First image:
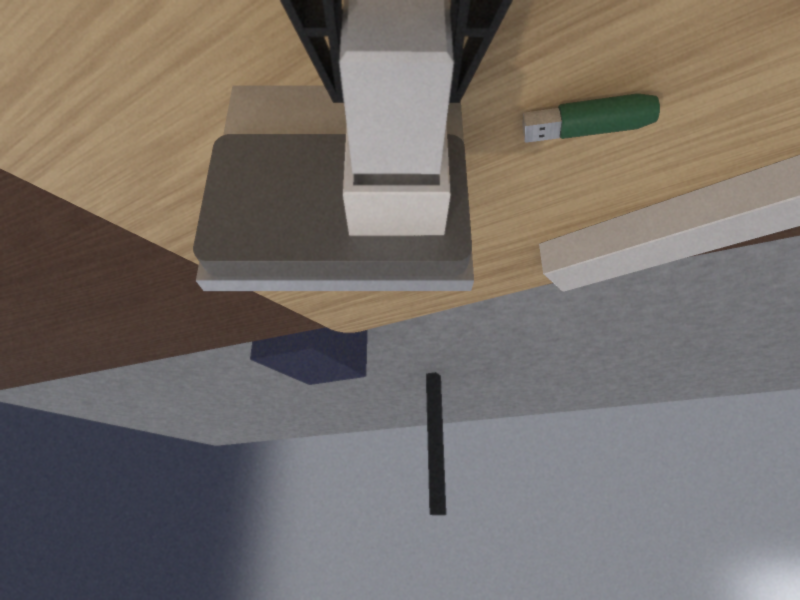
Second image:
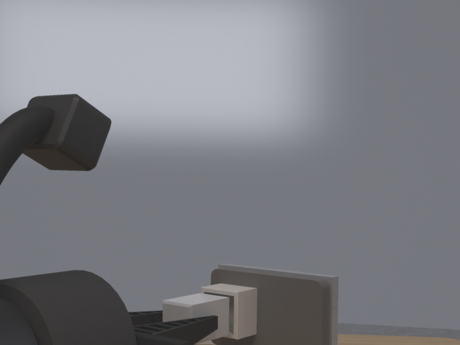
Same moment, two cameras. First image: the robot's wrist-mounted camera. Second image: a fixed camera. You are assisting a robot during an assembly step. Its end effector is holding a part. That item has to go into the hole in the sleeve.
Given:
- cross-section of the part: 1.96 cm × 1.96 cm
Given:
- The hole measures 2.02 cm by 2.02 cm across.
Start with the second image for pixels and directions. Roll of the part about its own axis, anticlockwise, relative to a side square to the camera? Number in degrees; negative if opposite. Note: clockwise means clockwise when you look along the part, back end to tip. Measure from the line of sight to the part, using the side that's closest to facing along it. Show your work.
Across its tip, its midline runs from (215, 329) to (215, 297)
Square to the camera, that would run from (219, 329) to (211, 297)
So it's rolled about 17° clockwise
=> -17

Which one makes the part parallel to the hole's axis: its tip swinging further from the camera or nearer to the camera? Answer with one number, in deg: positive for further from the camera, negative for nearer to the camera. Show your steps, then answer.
If it were straight, the part would be seen about 39° from end-on
It's seen about 39° from end-on
Its back end leans 39 - 39 = 0°
=> 0

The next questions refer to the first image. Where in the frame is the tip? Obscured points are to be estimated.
(396, 143)

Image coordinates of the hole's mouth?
(396, 151)

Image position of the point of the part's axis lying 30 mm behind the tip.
(396, 27)

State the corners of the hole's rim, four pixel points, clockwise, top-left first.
(355, 119), (437, 119), (440, 185), (353, 185)

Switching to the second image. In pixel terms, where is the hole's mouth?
(218, 312)

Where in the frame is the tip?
(215, 313)

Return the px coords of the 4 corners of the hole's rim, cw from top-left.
(204, 291), (234, 296), (233, 334), (203, 329)

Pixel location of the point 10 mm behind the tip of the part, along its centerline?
(203, 316)

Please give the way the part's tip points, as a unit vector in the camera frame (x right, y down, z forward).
[0.60, 0.00, 0.80]

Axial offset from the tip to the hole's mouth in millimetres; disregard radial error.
2.8 mm

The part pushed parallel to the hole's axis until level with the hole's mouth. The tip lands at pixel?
(218, 312)

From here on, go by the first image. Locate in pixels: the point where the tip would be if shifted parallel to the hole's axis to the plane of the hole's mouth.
(396, 151)
